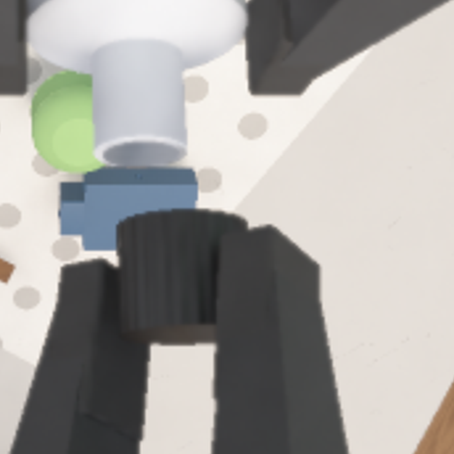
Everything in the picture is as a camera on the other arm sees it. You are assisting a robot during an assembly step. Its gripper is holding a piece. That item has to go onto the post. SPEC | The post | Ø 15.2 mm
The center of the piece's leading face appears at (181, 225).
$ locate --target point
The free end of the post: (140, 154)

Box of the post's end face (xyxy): [93, 138, 188, 169]
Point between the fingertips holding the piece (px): (185, 265)
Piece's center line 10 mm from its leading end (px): (184, 287)
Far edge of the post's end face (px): (142, 169)
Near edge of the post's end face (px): (139, 138)
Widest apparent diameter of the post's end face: 94 px
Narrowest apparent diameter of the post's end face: 31 px
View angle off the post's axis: 71 deg
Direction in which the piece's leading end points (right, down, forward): [0.00, -0.93, 0.37]
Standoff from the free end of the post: 11 mm
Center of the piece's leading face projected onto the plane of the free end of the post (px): (177, 162)

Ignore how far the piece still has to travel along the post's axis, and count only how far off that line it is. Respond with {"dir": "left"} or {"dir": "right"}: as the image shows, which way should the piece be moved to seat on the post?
{"dir": "left"}

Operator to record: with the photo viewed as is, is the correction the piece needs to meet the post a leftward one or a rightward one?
Leftward

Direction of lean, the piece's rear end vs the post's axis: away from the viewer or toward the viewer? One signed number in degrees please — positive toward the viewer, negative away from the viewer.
-1

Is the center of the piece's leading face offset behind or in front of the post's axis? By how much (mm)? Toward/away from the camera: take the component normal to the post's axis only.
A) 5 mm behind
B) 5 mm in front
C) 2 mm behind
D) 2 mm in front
A
